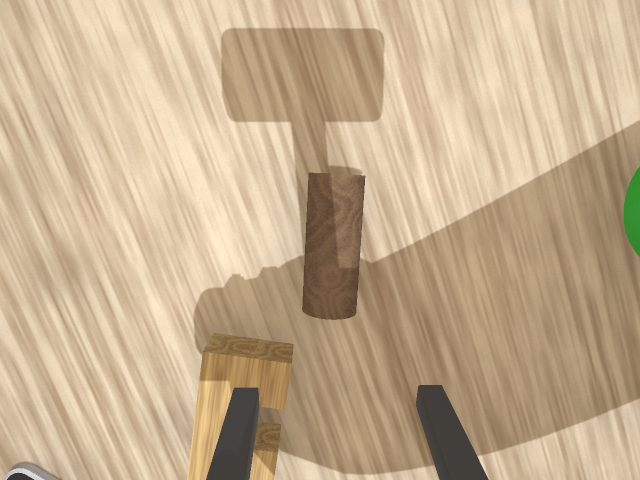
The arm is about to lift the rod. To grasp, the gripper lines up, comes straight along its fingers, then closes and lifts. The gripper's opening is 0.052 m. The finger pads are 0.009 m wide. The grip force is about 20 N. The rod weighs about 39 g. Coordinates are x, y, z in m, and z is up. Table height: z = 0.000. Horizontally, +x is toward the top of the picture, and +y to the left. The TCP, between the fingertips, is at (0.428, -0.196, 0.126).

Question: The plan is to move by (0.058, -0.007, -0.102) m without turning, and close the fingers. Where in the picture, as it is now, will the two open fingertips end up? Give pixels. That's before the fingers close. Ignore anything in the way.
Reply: (291, 202) and (385, 202)

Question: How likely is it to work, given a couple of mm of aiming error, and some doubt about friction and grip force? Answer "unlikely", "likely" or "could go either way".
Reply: could go either way

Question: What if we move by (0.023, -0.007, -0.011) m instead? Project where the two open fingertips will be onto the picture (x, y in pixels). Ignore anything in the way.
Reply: (282, 320) and (432, 319)

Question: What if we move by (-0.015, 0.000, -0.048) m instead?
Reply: (273, 373) and (388, 372)

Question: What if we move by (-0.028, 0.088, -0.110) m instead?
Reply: (133, 347) and (221, 346)

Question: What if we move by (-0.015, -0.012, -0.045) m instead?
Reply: (298, 375) and (414, 373)

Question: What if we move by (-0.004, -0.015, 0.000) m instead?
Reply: (304, 409) and (460, 407)

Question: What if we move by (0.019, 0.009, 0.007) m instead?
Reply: (225, 351) and (397, 349)

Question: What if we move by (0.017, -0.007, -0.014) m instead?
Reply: (283, 332) and (428, 330)
